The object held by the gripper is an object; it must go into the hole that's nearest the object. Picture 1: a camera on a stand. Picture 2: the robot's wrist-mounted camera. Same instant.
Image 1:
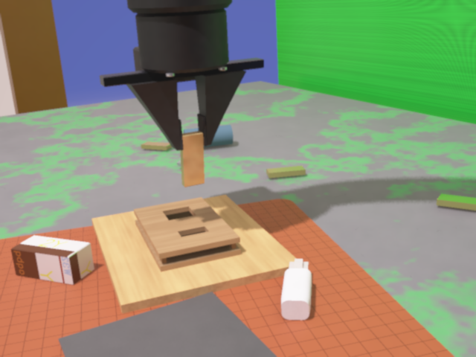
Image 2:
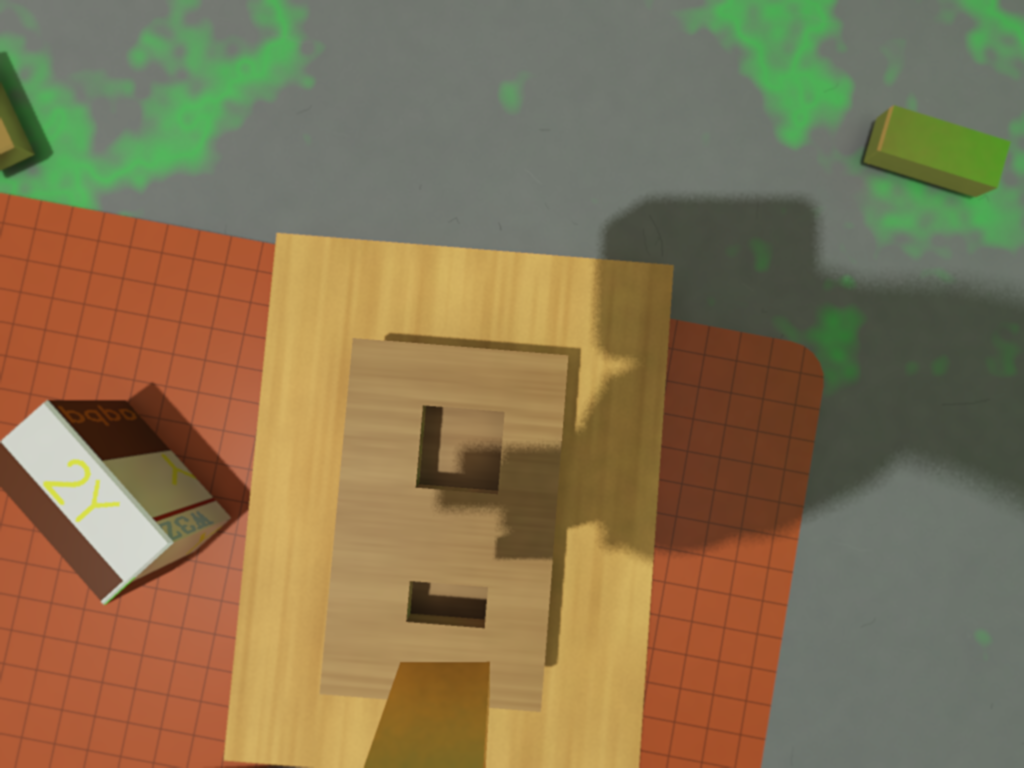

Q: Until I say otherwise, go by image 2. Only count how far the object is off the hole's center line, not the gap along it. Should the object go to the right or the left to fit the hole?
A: It should go to the left.
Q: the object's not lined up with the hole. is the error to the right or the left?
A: to the right
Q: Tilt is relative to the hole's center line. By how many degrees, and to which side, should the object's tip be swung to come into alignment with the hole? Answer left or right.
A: 2.0 degrees, right
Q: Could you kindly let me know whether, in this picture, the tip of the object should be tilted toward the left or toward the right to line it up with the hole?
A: The tip should be tilted toward the right.
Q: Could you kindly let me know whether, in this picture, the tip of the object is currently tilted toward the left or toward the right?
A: The tip is tilted toward the left.
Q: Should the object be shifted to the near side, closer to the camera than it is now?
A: No
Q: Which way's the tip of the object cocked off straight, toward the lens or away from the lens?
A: Toward
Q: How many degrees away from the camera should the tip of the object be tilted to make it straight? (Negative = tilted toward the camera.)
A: 7.1°
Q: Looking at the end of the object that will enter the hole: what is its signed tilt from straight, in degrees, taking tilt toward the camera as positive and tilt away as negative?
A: 7.1°
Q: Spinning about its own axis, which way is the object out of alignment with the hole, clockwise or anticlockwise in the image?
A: It's out anticlockwise.
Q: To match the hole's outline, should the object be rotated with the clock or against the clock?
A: with
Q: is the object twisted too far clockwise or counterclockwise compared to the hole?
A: counterclockwise
